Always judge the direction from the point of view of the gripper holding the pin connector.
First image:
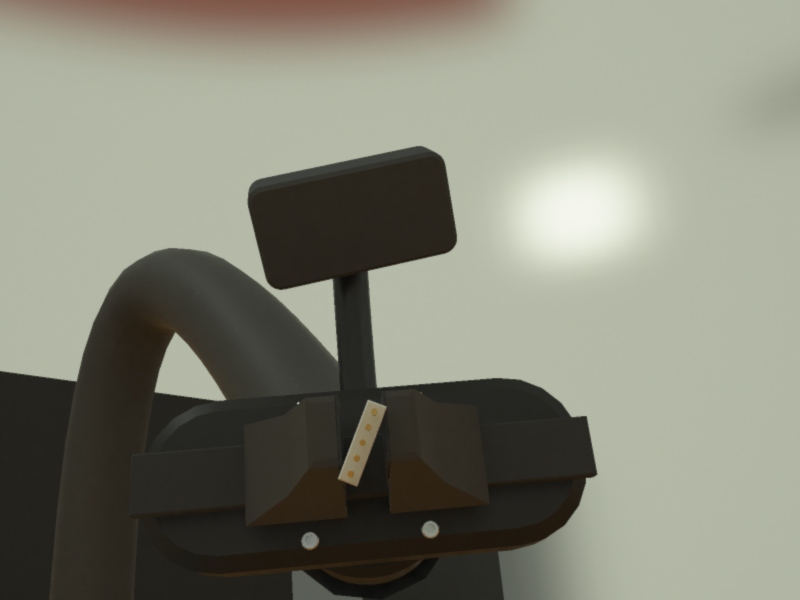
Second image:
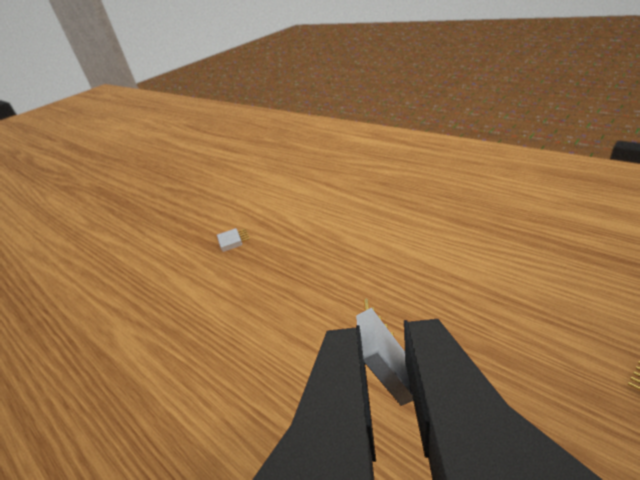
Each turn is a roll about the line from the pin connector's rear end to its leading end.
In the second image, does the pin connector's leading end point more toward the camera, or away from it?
away
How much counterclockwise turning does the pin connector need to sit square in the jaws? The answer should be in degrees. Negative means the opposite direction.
-25
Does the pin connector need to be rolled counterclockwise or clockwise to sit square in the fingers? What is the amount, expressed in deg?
clockwise, 25°
